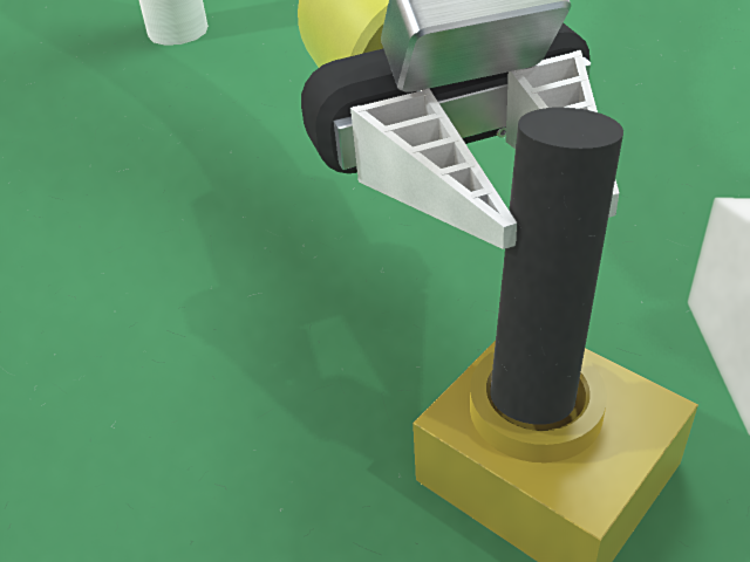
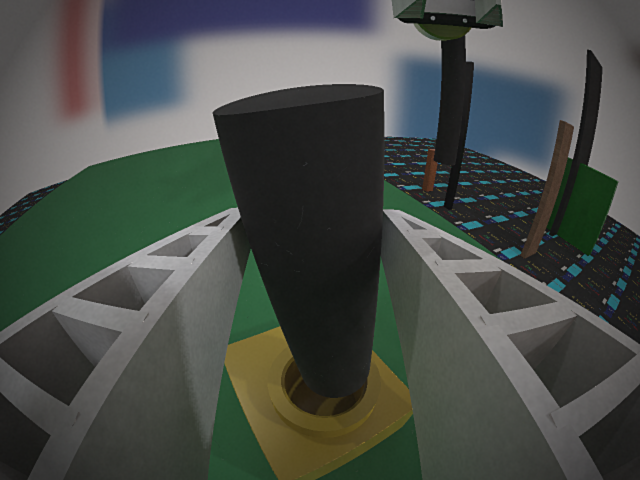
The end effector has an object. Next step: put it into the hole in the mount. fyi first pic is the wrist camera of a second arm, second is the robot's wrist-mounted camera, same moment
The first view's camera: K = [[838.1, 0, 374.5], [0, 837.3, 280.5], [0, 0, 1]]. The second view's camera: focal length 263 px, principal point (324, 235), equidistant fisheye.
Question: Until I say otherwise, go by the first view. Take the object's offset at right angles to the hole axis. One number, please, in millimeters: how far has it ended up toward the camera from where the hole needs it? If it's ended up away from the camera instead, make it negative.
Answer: +6.5 mm
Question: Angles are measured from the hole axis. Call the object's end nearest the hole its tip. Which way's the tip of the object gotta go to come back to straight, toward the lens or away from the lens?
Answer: Away
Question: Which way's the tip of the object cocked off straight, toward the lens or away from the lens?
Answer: Toward
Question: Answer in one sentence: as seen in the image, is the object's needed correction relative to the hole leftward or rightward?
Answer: Its needed correction is rightward.
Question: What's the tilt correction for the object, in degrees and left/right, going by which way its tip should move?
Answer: 1.8° right
